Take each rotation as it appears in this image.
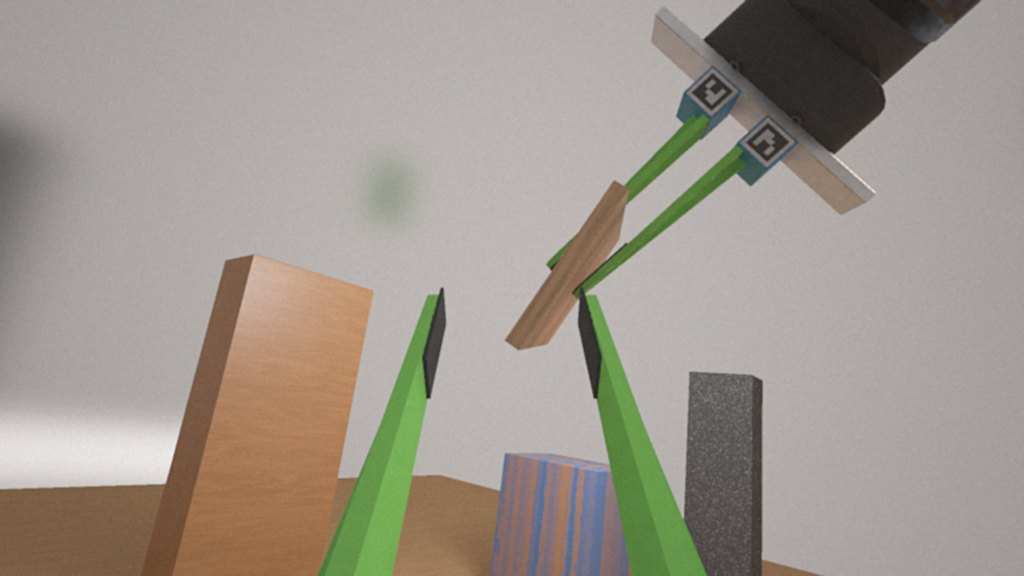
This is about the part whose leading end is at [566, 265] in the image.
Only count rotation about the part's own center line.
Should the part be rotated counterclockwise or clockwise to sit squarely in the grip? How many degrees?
Clockwise, 14°
